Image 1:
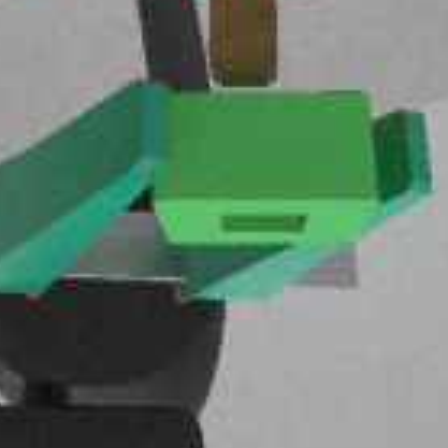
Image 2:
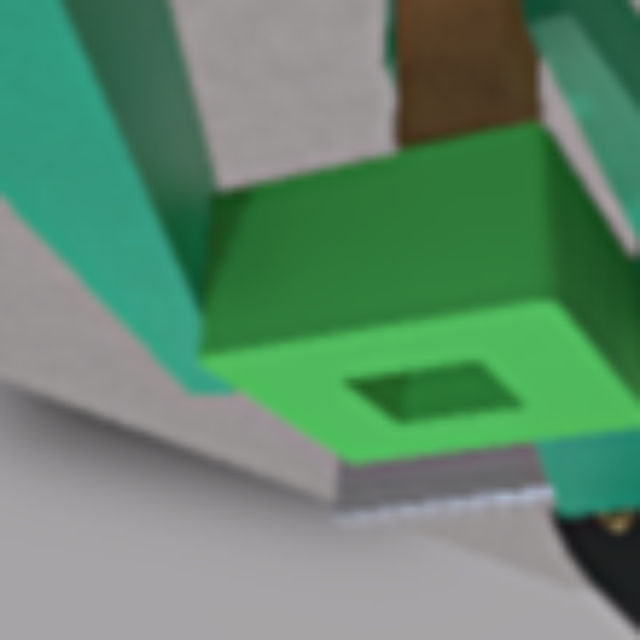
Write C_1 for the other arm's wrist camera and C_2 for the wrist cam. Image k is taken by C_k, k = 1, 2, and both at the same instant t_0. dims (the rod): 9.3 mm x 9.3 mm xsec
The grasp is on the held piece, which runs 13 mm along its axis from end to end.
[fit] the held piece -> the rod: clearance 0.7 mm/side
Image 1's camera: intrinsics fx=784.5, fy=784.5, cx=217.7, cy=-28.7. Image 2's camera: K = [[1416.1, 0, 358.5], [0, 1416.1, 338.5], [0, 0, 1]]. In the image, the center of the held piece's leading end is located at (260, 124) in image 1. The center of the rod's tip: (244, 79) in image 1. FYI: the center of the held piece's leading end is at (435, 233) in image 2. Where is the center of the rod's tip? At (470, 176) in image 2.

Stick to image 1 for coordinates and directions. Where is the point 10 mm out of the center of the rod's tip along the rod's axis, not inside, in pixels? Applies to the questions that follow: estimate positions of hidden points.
(245, 151)
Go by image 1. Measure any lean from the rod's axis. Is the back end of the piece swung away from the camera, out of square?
No
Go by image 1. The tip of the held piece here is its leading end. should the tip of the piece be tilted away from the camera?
no
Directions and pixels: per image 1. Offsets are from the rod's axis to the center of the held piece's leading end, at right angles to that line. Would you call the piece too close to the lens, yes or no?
No
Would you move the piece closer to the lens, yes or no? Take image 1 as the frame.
Yes
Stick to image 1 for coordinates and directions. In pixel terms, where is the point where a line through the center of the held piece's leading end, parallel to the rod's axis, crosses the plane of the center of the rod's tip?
(259, 84)
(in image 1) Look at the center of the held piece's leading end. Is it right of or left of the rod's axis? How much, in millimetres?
right, 2.1 mm
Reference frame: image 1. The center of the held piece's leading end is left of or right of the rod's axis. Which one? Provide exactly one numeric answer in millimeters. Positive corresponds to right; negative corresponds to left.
2.1
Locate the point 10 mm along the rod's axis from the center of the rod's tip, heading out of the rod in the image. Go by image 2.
(471, 289)
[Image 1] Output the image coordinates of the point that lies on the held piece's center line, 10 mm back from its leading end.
(262, 199)
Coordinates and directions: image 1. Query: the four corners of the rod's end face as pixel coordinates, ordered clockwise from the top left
(220, 71), (267, 70), (266, 86), (222, 86)
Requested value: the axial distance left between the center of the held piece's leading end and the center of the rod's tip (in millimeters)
5.8 mm
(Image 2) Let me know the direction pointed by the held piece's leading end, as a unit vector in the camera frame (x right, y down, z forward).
[0.01, -0.92, 0.38]
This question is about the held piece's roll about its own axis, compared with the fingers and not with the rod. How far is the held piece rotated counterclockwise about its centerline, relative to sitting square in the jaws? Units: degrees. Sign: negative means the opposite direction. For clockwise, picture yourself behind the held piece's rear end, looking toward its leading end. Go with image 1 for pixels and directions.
21
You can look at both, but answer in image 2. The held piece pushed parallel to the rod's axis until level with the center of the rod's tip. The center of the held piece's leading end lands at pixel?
(435, 168)
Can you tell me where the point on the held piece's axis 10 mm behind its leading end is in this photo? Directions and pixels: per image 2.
(436, 354)
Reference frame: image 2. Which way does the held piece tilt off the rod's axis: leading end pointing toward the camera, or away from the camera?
toward
